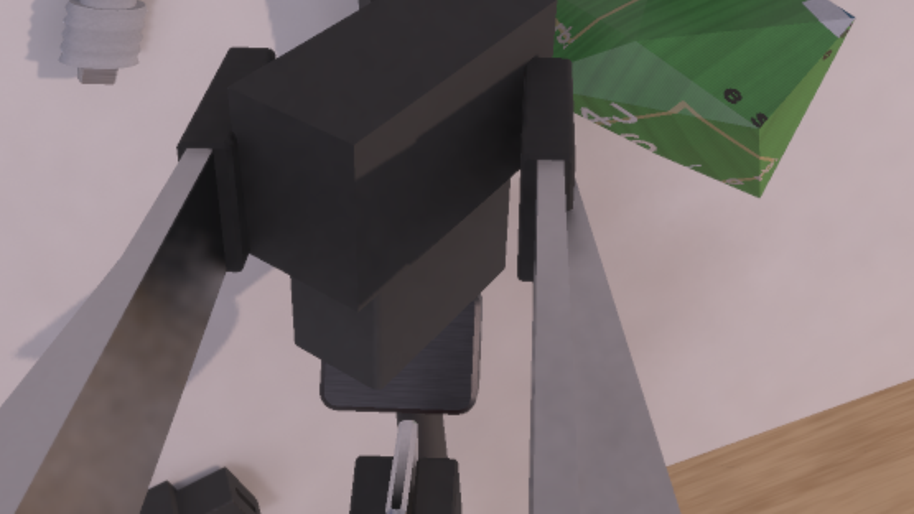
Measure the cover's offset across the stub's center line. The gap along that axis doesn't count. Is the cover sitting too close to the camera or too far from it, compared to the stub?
Too far
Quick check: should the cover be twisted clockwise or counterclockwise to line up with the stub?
counterclockwise
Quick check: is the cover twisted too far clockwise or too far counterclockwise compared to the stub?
clockwise
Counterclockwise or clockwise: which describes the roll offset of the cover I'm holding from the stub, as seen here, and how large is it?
Clockwise, 32°.
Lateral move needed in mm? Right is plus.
-0.8 mm
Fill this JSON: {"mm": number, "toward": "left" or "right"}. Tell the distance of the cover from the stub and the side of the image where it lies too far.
{"mm": 0.8, "toward": "right"}
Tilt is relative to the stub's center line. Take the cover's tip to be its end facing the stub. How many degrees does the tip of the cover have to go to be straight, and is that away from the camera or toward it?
4°, toward the camera
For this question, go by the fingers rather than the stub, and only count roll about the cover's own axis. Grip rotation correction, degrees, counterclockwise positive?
+32°
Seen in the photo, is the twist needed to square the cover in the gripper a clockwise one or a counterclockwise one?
It's a counterclockwise twist.
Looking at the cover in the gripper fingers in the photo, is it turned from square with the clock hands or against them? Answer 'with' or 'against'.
with
